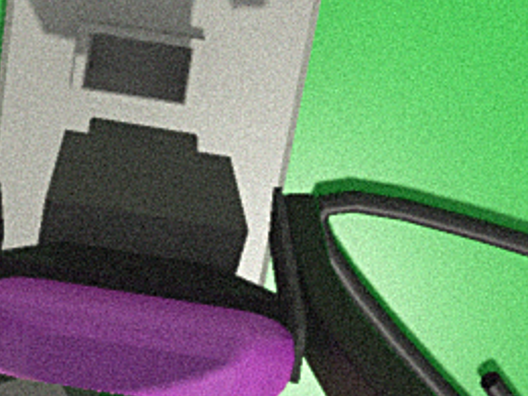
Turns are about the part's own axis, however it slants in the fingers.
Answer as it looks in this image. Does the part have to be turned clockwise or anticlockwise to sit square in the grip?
Anticlockwise
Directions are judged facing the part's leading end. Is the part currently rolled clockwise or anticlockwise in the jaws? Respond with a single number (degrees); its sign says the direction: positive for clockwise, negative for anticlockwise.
-9.6
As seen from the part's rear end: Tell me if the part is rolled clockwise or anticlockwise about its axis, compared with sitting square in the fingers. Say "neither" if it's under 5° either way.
Clockwise
